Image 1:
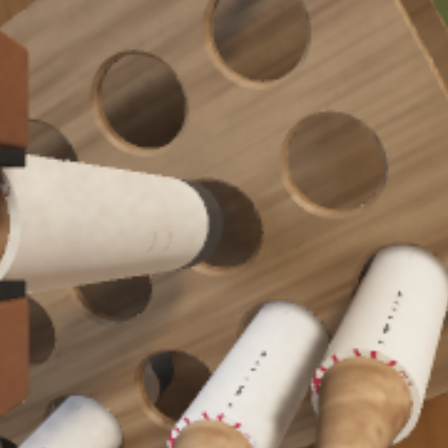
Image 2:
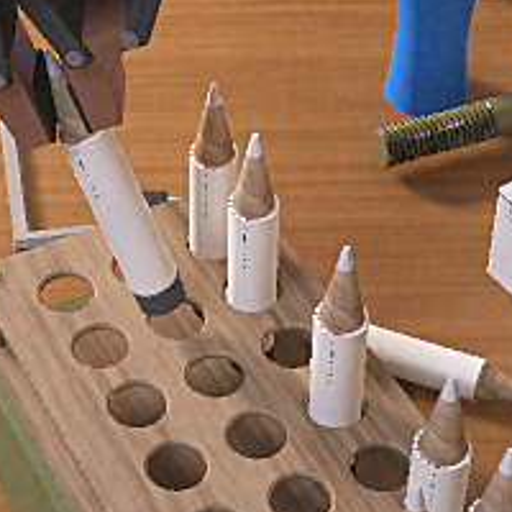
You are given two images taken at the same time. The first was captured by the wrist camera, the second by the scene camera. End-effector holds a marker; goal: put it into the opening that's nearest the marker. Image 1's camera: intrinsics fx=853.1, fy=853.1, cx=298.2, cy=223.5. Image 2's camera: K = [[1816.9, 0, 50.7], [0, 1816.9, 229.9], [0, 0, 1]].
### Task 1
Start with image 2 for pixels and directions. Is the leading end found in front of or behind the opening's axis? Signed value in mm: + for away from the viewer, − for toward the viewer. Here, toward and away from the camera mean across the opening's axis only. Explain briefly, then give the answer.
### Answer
Image 2: leading end at (163, 300), opening at (177, 317)
Image 1: leading end at (181, 224), opening at (213, 228)
Let g be the gap along the axis, d the offset away from image 2's camera, and s the offset to the right in image 2
s ≈ -3.9 mm
In image 2 it looks 4.9 mm out along the axis: 0.68 g + 0.73 d = 4.9
In image 1 it looks 3.3 mm out along the axis: 0.48 g - 0.69 d + 0.55 s = 3.3
Solving: g = 9.0 mm, d = -1.6 mm
Final answer: -1.6
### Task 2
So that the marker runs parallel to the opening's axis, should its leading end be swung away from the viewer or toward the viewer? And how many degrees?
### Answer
away, 6 degrees
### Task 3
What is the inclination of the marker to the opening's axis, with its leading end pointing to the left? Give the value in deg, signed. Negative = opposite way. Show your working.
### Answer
Leading end at (163, 300)
50 mm back along its center line: (103, 171)
If it were straight, that would be at (160, 174)
The difference has a component of 57.8 px to the left
At about 3.64 px/mm, that's 57.8 / 3.64 = 15.9 mm
Its back end leans asin(15.9 / 50) = 19° that way, so its leading end points to the right
Final answer: -19
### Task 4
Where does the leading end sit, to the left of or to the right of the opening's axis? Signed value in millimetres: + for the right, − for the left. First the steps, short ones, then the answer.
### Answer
Leading end at (163, 300), opening at (177, 317)
Gap along the axis ≈ 9.0 mm
Pushed straight in, it lands at (164, 321)
Its miss has a component of 13.1 px to the left
Scale that way ≈ 3.39 px/mm
Offset = 13.1 / 3.39 = 3.9 mm
Final answer: -3.9
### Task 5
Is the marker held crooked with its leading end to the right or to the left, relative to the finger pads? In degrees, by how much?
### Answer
0 degrees
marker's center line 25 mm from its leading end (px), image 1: (122, 224)
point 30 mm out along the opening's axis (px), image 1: (139, 296)
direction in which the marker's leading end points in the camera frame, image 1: [0.19, 0.00, 0.98]
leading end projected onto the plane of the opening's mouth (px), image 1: (201, 207)
